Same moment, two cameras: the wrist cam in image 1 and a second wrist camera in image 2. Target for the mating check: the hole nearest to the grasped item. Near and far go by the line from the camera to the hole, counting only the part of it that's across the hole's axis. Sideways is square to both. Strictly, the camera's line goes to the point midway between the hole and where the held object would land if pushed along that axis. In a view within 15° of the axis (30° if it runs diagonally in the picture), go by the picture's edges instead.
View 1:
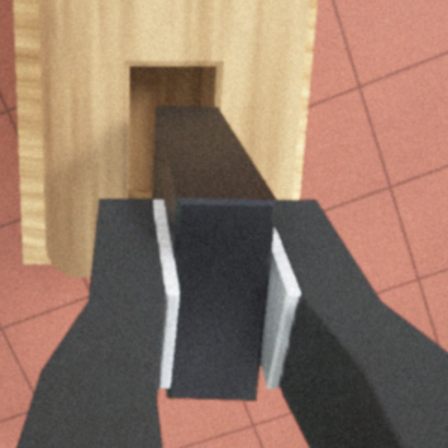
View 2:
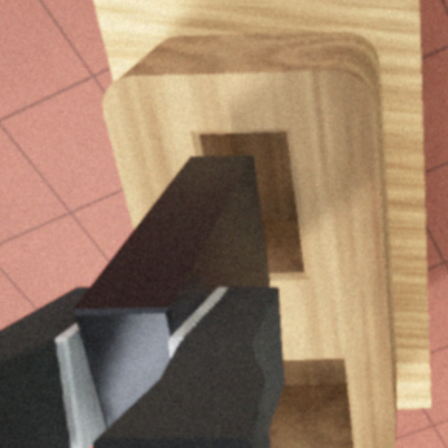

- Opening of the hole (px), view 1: (170, 148)
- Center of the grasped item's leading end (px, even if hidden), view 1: (182, 176)
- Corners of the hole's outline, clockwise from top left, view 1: (129, 66), (217, 66), (209, 225), (127, 224)
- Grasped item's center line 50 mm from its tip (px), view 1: (205, 256)
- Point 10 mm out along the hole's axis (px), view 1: (173, 157)
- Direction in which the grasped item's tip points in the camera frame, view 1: [0.04, -0.34, 0.94]
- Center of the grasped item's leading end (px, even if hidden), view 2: (233, 221)
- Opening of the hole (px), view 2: (253, 209)
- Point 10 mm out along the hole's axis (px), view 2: (246, 226)
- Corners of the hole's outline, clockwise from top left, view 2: (197, 136), (285, 133), (304, 275), (225, 278)
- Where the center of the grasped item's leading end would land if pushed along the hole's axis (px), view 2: (243, 197)
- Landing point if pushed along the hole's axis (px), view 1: (178, 163)
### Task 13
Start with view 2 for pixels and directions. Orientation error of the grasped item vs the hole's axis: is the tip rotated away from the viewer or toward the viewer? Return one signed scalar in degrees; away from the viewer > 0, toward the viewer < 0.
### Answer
2
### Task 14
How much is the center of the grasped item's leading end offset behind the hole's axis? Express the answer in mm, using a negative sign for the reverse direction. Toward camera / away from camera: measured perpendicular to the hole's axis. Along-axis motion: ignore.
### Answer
-3
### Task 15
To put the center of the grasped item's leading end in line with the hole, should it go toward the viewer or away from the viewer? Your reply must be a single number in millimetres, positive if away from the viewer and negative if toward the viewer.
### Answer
3
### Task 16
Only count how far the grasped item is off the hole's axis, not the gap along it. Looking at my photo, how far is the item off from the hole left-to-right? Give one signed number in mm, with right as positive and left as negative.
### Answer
-4 mm
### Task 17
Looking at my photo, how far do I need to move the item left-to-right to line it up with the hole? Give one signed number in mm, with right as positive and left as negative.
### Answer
+4 mm
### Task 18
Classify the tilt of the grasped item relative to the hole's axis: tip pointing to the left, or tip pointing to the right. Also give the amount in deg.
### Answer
Right, 1 degree
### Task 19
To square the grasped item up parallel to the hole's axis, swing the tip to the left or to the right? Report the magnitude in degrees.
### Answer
Left, 1 degree
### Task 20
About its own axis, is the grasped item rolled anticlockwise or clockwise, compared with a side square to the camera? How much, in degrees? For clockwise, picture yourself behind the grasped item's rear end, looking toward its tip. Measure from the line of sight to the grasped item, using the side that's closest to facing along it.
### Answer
Anticlockwise, 31 degrees
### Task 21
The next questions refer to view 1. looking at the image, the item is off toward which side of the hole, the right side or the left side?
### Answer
the right side
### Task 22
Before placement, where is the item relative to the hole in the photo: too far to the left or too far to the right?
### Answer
It's too far to the right.
